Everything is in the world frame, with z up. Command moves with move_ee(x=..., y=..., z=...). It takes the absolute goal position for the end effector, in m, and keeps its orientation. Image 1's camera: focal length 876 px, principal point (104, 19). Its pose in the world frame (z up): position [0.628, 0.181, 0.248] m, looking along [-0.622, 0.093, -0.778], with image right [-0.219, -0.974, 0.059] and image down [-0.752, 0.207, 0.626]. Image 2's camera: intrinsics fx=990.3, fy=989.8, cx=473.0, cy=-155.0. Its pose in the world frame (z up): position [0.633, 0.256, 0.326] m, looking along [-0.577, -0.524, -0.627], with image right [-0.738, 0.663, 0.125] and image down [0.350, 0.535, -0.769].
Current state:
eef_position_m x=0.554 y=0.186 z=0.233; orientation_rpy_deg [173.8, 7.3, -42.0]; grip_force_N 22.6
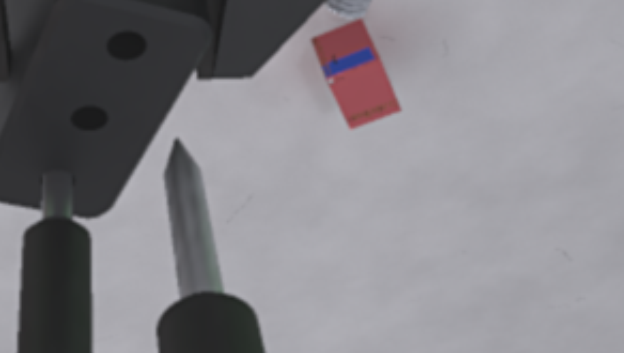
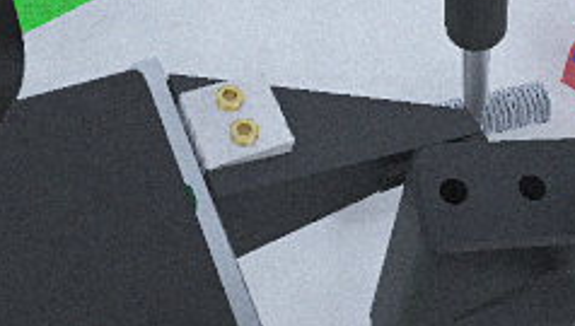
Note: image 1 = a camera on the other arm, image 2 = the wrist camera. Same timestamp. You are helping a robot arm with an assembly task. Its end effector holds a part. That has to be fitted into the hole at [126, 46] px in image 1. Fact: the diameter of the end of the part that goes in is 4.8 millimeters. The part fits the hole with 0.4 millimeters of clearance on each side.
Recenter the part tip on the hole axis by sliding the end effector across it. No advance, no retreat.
move_ee(x=0.561, y=0.191, z=0.233)
